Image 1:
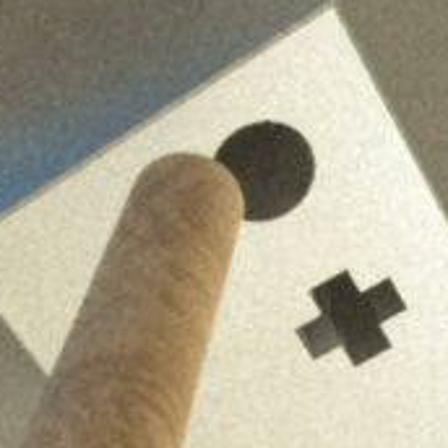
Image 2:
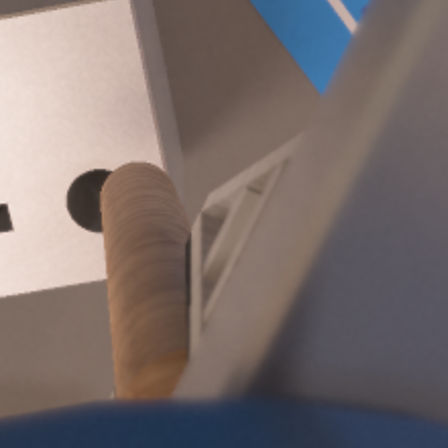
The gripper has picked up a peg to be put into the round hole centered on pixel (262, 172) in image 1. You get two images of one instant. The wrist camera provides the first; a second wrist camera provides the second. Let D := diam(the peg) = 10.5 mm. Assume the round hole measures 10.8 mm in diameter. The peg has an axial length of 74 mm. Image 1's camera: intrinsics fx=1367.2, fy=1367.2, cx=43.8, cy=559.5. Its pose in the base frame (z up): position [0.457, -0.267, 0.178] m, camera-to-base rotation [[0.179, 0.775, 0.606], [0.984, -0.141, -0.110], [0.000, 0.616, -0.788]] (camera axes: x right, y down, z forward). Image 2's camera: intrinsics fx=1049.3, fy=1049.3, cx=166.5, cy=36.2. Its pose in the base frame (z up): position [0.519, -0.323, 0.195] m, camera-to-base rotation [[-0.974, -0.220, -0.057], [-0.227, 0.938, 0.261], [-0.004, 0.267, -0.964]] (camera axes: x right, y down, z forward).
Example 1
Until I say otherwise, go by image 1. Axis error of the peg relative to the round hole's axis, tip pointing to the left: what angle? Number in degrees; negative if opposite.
-12.1
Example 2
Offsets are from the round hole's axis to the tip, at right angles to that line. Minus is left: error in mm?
-7.6 mm
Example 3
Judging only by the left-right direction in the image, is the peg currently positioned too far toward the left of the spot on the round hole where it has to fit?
Yes
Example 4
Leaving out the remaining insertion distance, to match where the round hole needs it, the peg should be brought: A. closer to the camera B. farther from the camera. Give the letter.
B
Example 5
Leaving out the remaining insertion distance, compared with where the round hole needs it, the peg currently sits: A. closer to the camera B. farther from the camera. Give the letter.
A
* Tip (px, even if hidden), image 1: (187, 202)
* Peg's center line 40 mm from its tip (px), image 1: (106, 434)
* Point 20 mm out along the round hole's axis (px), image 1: (290, 260)
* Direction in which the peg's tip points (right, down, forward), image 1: [0.22, -0.60, 0.77]
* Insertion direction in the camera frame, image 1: [0.00, -0.62, 0.79]
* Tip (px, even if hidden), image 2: (137, 197)
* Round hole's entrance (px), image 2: (100, 201)
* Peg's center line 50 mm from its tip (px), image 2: (166, 314)
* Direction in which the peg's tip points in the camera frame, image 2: [-0.08, -0.06, 0.99]
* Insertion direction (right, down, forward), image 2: [0.00, -0.27, 0.96]
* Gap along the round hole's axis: 14.1 mm
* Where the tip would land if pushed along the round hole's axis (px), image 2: (140, 158)
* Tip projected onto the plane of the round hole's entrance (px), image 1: (175, 144)
